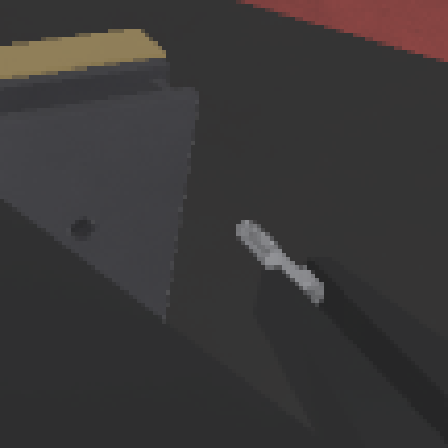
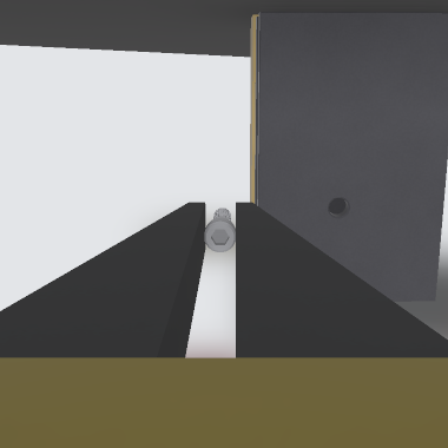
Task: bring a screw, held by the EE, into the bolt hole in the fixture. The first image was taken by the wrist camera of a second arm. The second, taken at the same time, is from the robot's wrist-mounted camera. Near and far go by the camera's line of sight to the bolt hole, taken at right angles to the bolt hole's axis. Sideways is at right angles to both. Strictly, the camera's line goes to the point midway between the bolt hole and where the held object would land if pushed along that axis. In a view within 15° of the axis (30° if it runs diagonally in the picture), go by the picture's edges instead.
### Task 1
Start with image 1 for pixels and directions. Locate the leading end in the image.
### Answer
(244, 227)
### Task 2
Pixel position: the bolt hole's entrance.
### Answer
(83, 230)
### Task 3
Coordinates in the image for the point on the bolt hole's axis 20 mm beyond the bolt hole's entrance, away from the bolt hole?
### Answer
(115, 274)
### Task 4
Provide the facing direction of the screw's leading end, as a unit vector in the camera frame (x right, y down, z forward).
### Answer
[-0.32, -0.54, 0.78]
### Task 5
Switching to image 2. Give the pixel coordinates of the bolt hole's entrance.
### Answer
(338, 207)
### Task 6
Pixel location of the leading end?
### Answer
(222, 216)
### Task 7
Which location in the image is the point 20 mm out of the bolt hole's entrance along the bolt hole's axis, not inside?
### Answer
(351, 221)
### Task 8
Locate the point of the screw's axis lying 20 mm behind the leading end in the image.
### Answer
(221, 229)
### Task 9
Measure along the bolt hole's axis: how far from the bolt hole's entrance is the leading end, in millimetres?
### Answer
11.0 mm
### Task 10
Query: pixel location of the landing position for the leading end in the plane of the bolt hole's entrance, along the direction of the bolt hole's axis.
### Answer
(222, 208)
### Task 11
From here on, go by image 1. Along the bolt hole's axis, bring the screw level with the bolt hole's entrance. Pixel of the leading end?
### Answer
(224, 205)
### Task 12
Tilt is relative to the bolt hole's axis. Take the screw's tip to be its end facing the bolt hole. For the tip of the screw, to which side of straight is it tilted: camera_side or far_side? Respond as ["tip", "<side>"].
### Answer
["tip", "camera_side"]
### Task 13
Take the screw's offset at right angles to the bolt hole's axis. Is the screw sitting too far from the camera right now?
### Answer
Yes
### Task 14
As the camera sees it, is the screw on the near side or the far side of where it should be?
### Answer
the far side
